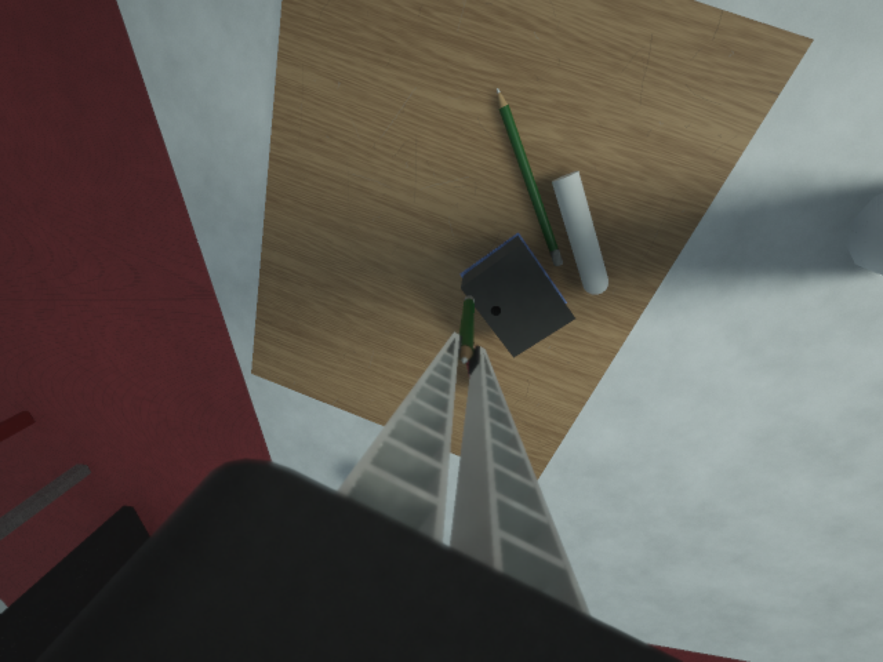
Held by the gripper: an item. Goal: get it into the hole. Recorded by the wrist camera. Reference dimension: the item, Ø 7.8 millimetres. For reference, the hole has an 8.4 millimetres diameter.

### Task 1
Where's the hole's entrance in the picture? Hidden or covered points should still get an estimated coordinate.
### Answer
[495, 310]

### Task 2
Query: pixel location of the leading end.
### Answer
[469, 300]

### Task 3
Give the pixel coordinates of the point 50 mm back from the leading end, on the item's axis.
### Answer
[468, 314]

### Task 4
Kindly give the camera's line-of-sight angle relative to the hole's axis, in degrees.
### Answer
17°

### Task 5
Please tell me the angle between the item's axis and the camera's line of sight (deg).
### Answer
10°

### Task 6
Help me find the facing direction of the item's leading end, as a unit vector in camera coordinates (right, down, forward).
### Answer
[0.08, -0.26, 0.96]

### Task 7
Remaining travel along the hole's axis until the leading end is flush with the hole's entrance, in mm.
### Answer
Hard to tell from this far: about 8 to 40 mm. A closer look would help.

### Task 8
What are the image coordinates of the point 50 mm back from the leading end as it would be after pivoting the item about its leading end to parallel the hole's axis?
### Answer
[466, 321]

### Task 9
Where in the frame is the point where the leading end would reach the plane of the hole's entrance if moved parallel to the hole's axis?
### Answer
[469, 295]

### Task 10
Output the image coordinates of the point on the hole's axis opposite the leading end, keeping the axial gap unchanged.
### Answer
[496, 315]

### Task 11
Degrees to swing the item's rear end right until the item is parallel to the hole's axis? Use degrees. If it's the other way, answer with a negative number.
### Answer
-1

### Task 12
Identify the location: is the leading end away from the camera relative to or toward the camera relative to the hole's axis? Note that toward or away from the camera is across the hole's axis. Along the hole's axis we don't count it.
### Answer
toward

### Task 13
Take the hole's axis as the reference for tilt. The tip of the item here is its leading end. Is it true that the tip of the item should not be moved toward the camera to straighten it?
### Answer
No

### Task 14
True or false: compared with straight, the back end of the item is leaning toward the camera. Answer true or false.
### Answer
true

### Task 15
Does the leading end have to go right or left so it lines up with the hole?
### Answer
right

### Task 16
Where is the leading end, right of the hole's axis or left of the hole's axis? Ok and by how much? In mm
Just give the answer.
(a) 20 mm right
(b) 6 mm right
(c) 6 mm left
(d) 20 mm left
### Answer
d
